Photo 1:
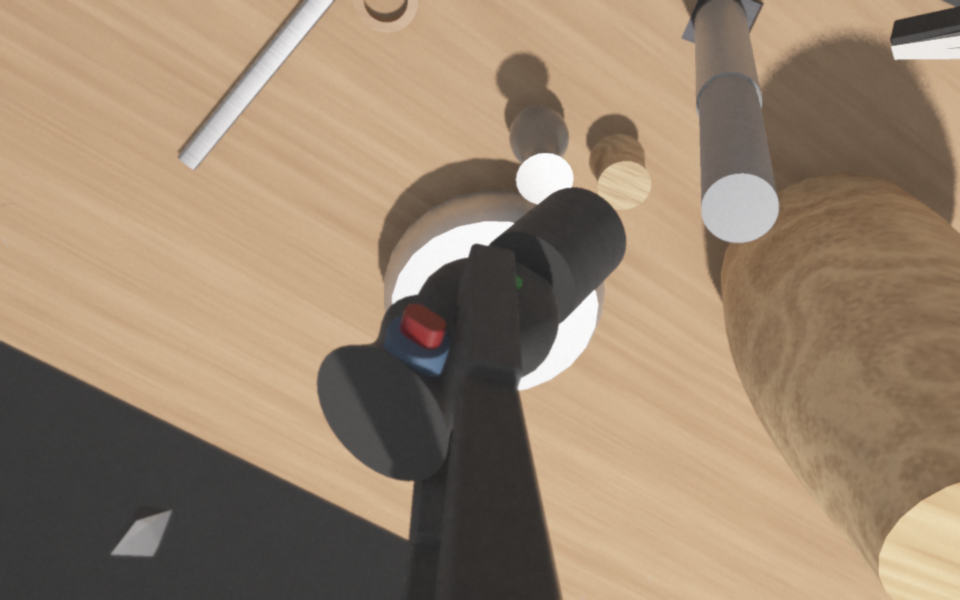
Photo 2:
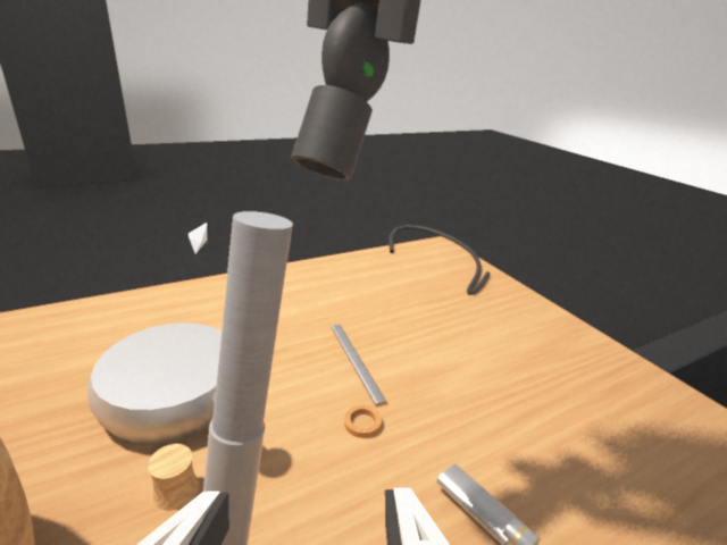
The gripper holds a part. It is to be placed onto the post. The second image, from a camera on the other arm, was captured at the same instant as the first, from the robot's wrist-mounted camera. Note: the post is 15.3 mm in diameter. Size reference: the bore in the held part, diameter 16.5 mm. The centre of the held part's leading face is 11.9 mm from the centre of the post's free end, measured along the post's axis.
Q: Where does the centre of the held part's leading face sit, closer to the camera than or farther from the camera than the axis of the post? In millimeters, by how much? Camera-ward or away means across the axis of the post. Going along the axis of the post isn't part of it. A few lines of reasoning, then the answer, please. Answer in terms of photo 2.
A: Photo 2: leading end at (321,169), post at (263,219)
Photo 1: leading end at (581,233), post at (739,208)
Let g be the gap along the axis, d the offset away from photo 2's camera, and s the offset to the right in photo 2
s ≈ 14.0 mm
In photo 2 it looks 18.5 mm out along the axis: 0.97 g + 0.26 d - 0.02 s = 18.5
In photo 1 it looks -30.9 mm across the axis (right is positive): -0.95 d - 0.32 s = -30.9
Solving: g = 11.9 mm, d = 27.8 mm
=> farther, 27.8 mm
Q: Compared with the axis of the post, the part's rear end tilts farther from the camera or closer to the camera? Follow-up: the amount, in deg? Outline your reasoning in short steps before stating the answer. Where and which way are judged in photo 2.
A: If it were straight, the part would be seen about 82° from end-on
It's seen about 101° from end-on
Its rear end leans 101 - 82 = 19° farther from the camera, so its leading end points closer to the camera
=> farther, 19 deg
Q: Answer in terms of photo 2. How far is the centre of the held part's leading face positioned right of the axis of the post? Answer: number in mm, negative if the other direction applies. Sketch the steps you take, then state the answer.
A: Leading end at (321,169), post at (263,219)
Gap along the axis ≈ 11.9 mm
Pushed straight on, it lands at (315,205)
Its miss has a component of 48.5 px right
Scale that way ≈ 3.46 px/mm
Offset = 48.5 / 3.46 = 14.0 mm
=> 14.0
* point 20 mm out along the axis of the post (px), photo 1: (744,252)
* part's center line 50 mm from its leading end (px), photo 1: (446,354)
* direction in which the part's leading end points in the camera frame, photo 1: [0.51, -0.45, 0.73]
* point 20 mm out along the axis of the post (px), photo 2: (273,142)
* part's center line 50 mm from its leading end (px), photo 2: (368,19)
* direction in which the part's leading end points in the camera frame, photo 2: [-0.30, 0.95, -0.01]
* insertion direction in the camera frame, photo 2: [-0.19, 0.92, 0.33]
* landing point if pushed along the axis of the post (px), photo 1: (586,208)
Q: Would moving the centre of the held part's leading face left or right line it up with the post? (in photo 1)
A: right
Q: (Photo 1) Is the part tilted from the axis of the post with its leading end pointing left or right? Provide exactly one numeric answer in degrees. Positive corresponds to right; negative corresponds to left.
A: 21
